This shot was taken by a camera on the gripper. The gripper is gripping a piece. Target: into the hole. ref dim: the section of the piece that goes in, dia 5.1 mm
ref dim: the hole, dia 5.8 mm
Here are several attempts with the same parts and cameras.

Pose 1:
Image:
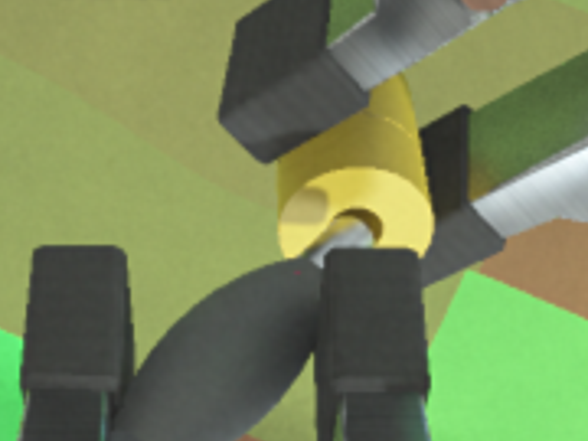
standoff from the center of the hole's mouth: 4.2 mm

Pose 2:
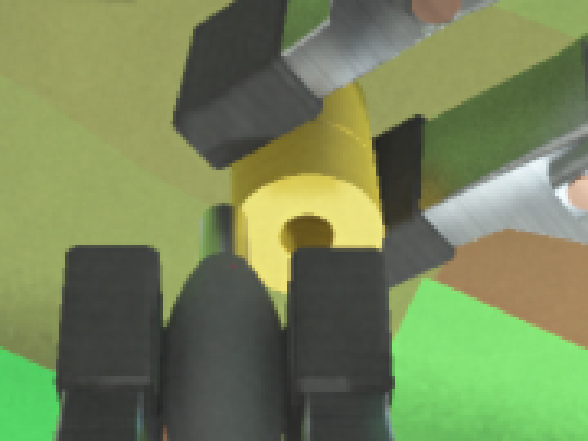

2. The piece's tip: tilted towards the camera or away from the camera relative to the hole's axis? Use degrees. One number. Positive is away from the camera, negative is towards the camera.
0
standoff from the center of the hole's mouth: 2.1 mm

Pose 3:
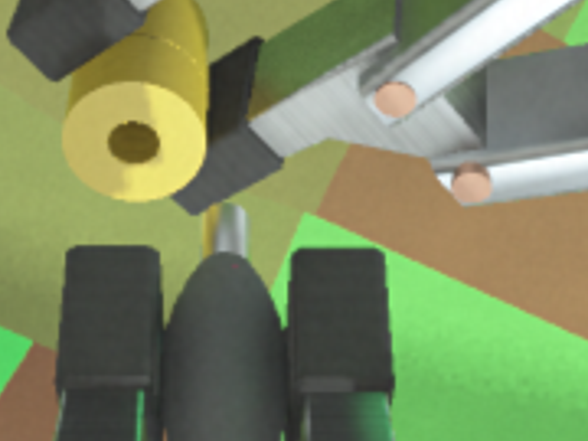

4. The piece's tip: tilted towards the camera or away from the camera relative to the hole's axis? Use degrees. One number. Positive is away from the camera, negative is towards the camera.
0
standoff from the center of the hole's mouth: 15.2 mm
